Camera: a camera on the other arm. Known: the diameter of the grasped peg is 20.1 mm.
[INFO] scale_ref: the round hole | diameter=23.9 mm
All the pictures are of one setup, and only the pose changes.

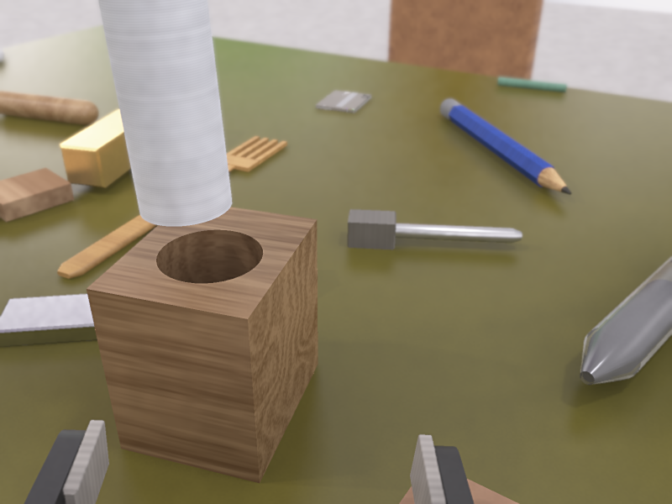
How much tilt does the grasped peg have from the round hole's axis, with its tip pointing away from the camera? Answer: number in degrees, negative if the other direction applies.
-2

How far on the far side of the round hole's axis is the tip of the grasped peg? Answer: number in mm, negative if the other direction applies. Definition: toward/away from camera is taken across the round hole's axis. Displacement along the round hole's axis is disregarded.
3.1
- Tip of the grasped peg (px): (186, 205)
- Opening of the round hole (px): (210, 254)
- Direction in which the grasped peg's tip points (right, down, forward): [0.03, 0.87, 0.49]

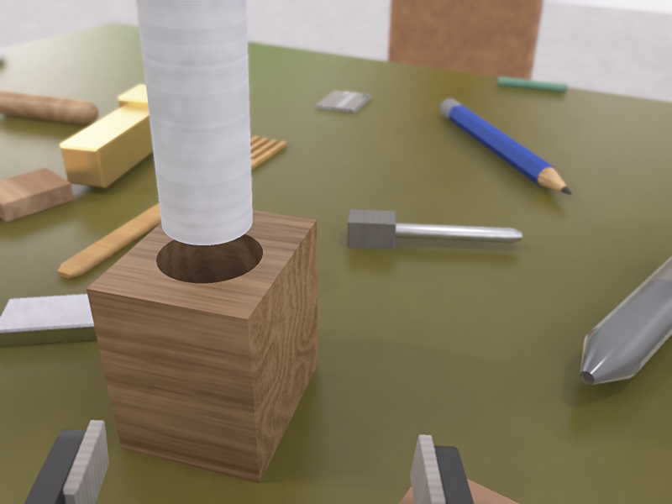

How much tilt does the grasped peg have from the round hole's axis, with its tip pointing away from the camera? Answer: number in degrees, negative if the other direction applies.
3

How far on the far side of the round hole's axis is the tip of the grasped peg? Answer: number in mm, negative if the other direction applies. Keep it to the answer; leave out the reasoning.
2.7
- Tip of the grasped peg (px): (207, 221)
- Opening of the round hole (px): (210, 254)
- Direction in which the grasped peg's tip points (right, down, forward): [-0.05, 0.84, 0.55]

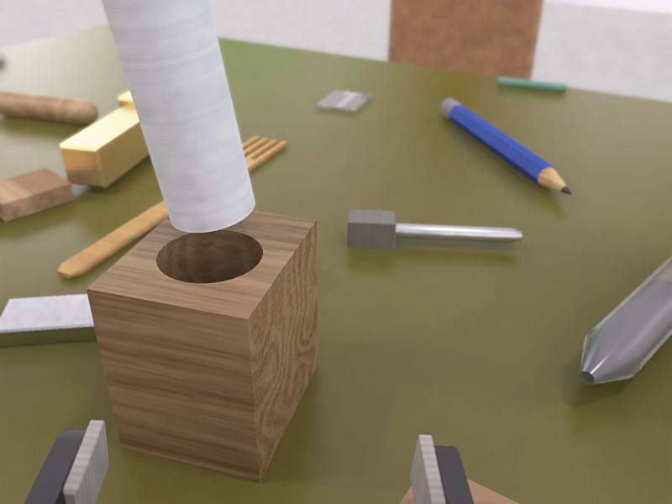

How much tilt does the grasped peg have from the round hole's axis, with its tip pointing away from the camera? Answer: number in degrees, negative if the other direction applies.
1

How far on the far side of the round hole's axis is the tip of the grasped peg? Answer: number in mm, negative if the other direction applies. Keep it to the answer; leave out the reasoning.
9.9
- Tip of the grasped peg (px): (213, 210)
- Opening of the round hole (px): (210, 254)
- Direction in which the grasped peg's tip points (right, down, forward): [0.13, 0.83, 0.54]

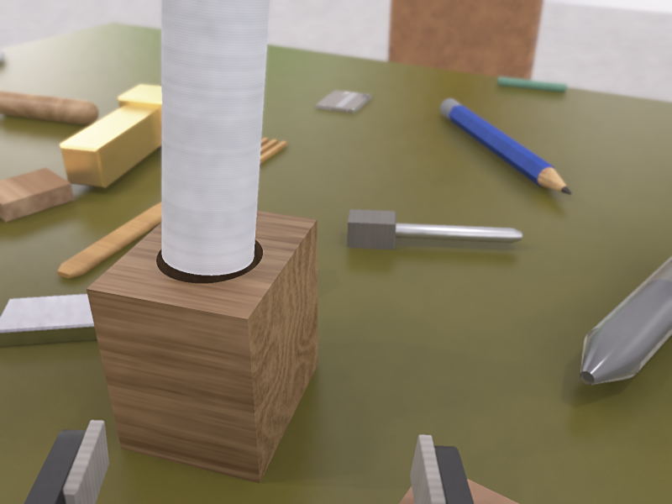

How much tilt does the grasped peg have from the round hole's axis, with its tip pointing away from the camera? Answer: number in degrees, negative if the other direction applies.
-4

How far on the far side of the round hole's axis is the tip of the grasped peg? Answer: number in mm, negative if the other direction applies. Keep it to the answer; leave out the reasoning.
-2.3
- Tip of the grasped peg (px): (208, 254)
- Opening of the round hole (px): (210, 254)
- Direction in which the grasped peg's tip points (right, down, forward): [-0.11, 0.90, 0.42]
